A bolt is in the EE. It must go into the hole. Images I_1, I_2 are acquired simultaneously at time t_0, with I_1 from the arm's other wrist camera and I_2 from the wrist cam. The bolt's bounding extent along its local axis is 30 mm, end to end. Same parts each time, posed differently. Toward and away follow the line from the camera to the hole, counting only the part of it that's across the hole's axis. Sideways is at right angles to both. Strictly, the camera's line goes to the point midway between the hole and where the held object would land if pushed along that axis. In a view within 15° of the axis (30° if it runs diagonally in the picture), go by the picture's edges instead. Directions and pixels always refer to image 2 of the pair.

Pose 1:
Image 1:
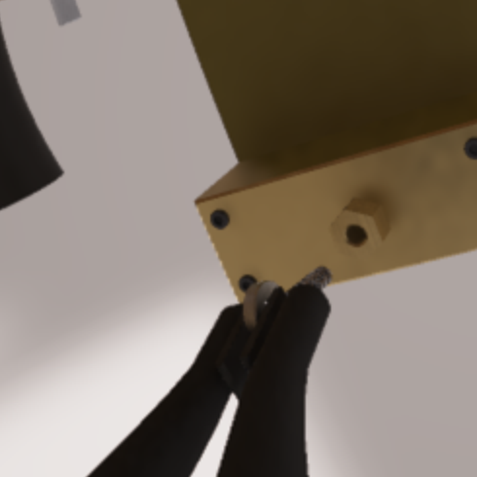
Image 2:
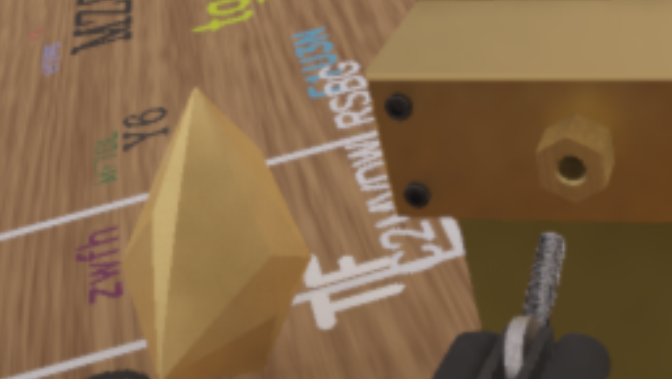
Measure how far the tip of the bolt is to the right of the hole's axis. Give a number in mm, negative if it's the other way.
1.1

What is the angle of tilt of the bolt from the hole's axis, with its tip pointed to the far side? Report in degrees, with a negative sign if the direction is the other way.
-6.2

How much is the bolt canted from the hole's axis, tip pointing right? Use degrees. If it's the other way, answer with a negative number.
-5.6

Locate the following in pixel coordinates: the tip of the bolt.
(552, 242)

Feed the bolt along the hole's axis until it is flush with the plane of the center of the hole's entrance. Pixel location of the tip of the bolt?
(578, 170)

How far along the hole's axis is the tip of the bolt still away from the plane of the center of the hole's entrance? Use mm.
18.8 mm

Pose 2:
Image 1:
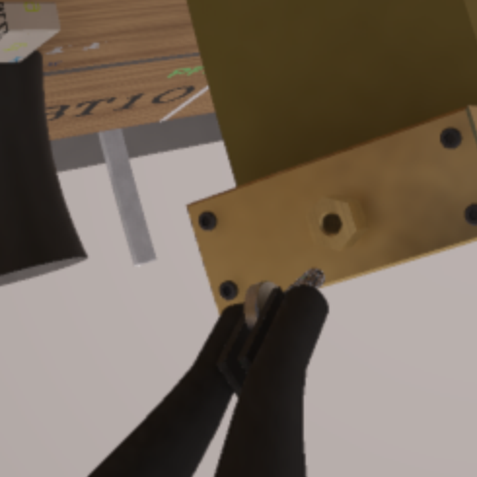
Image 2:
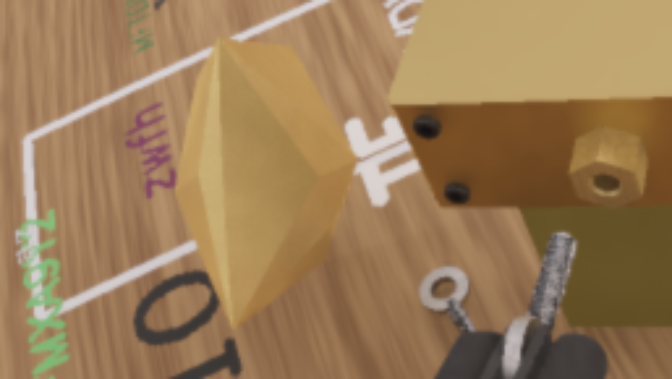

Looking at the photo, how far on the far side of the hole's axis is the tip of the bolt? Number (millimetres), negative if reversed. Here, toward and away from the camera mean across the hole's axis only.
-8.5

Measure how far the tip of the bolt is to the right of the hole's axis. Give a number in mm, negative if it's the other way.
-4.6

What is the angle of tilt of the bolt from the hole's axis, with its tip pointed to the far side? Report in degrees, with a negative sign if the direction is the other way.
9.4

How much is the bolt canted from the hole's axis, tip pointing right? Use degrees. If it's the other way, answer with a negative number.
4.0

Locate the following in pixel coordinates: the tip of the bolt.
(563, 242)

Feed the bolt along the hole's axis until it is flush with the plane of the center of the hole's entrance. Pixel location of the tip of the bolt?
(582, 145)

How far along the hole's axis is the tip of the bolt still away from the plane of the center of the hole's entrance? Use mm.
18.0 mm

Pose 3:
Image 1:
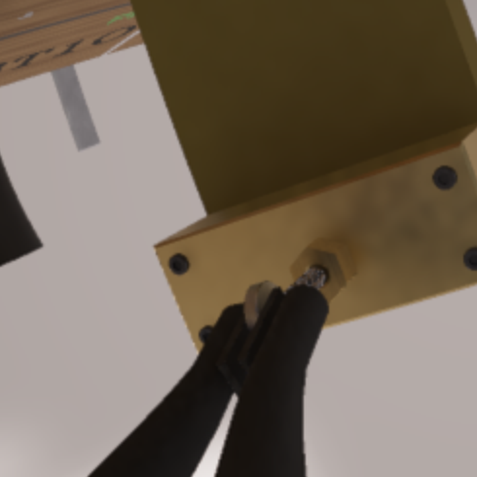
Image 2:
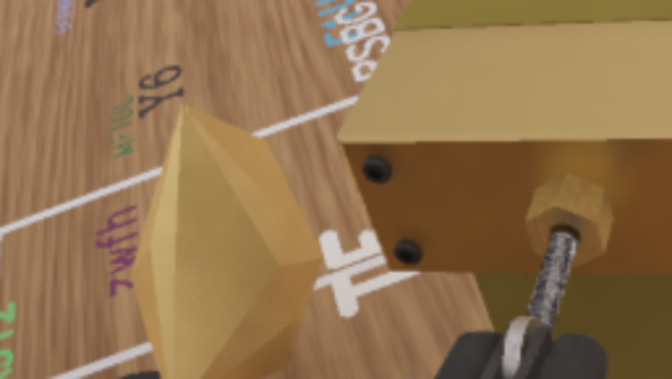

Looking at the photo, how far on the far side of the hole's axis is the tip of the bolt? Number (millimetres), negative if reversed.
0.0

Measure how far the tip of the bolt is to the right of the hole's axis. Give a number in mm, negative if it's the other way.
0.0

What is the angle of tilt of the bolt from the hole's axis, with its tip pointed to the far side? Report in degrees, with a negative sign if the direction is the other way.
0.0

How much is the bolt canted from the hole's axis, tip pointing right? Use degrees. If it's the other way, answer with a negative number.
0.0

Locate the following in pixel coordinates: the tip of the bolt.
(563, 242)

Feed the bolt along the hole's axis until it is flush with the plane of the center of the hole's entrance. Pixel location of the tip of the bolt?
(564, 237)

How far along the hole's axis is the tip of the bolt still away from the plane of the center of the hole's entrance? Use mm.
0.9 mm
